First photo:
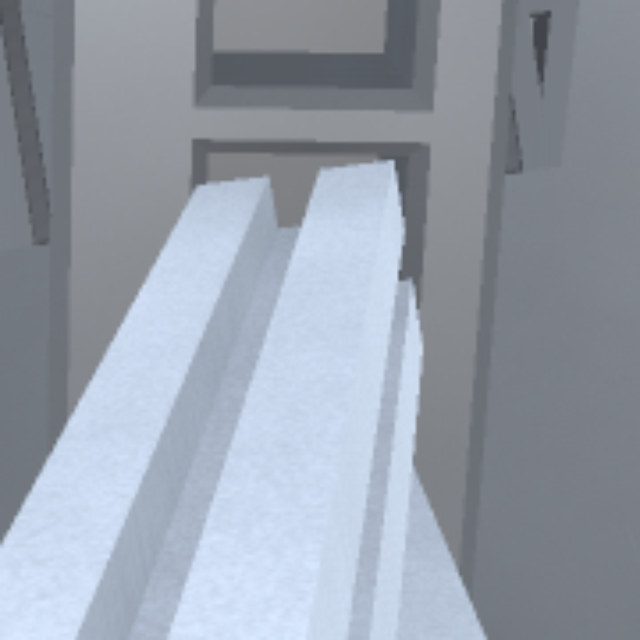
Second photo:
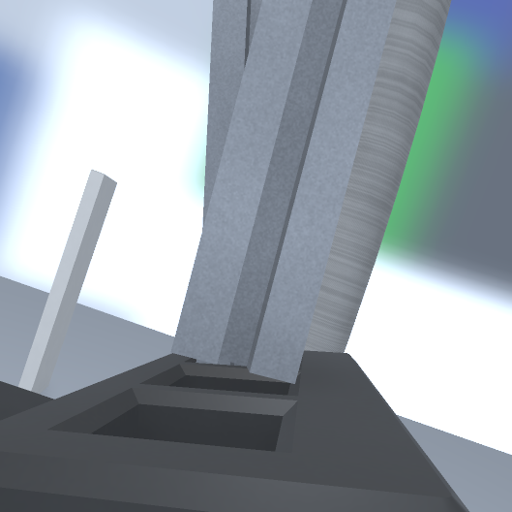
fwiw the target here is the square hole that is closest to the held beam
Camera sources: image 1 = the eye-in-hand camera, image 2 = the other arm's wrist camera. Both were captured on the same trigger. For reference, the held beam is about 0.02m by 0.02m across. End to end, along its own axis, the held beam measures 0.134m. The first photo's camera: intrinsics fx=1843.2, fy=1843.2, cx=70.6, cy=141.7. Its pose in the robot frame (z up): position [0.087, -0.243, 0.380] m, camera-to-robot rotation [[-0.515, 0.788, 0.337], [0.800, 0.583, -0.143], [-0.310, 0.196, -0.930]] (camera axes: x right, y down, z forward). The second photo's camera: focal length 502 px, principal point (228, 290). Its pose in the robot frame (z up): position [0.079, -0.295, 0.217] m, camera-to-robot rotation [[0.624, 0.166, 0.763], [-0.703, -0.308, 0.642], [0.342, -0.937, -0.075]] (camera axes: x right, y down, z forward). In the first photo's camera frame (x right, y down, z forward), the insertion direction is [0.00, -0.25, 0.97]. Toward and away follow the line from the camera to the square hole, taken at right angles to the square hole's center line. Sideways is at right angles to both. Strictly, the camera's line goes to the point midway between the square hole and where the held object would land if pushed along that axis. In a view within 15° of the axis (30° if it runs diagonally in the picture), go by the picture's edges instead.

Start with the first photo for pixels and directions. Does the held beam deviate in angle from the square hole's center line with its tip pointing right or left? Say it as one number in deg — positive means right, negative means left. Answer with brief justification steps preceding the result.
Tip at (310, 266)
50 mm back along its center line: (251, 469)
If it were straight, that would be at (390, 472)
The difference has a component of 129.1 px left
At about 13.14 px/mm, that's 129.1 / 13.14 = 9.8 mm
Its back end leans asin(9.8 / 50) = 11° that way, so its tip points right
Final answer: 11
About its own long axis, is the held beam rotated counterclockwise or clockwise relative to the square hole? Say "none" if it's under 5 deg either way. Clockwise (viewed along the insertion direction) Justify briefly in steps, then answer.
Across its tip, its midline runs from (214, 277) to (408, 255)
Matched to the square hole, that would run from (213, 258) to (409, 274)
So it's rolled about 12° counterclockwise
Final answer: Counterclockwise
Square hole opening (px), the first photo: (305, 255)
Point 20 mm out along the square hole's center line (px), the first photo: (331, 320)
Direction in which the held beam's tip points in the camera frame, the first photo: [0.21, -0.25, 0.95]
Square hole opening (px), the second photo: (229, 377)
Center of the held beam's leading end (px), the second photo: (230, 358)
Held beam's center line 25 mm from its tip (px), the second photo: (266, 219)
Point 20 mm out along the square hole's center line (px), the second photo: (234, 263)
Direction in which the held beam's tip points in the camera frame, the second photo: [-0.25, 0.97, 0.01]
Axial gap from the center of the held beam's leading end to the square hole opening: 3.3 mm
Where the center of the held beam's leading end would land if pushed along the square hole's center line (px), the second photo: (229, 377)
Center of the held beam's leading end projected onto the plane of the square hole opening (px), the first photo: (306, 256)
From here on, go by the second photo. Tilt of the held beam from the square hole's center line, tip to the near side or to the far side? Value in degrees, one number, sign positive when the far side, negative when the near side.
1
